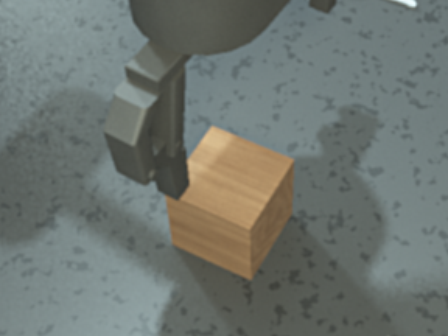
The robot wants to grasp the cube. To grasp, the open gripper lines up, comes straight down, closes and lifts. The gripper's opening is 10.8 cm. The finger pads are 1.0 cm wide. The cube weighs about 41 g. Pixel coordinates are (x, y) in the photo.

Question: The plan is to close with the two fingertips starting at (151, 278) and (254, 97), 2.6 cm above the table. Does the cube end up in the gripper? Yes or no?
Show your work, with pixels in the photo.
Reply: Way in: clear.
The fingers overlap it by 1.5 cm from their tips.
Width at the pads: 4.1 cm
Once gripped, the pads press on it about 5° from head-on.
Weight: about 41 g
Center of mass: (231, 203), 1.3 cm horizontally from the middle of where it's gripped
The pads can hold that.
Answer: Yes
